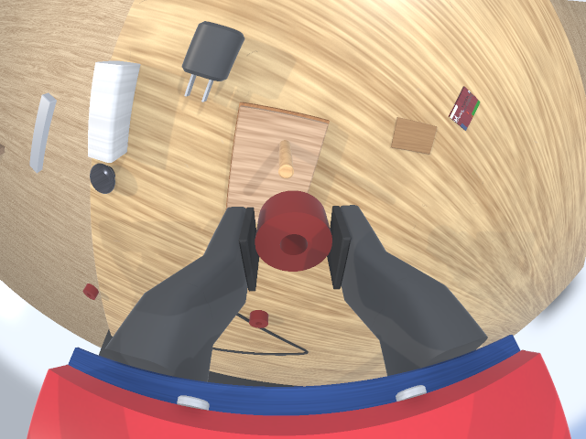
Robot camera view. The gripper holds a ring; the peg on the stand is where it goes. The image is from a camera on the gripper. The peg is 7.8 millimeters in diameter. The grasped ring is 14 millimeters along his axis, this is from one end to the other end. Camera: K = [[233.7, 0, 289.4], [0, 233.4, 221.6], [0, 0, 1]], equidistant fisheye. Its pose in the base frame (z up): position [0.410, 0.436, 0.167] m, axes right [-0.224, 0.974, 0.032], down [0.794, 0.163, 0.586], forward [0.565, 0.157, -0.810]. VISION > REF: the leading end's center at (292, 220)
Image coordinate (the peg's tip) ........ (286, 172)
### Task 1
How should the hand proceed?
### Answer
Shift the ring 1 mm left and 3 mm towards the camera. Then push it straight on.
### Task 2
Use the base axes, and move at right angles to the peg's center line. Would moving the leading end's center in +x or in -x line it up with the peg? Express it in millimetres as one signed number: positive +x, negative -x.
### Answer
-3
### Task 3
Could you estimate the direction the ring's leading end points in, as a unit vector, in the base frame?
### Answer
[0.01, 0.02, -1.00]
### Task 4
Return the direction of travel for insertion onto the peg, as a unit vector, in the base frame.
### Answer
[0.00, 0.00, -1.00]
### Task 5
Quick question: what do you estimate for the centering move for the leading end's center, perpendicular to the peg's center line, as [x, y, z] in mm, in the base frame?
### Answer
[-2.6, -2.3, 0.0]
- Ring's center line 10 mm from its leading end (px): (293, 237)
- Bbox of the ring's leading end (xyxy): [258, 190, 325, 245]
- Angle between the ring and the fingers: 0°
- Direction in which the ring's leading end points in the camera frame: [-0.02, -0.57, 0.82]
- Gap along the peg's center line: 37 mm
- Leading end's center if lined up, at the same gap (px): (288, 213)
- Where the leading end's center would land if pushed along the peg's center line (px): (289, 178)
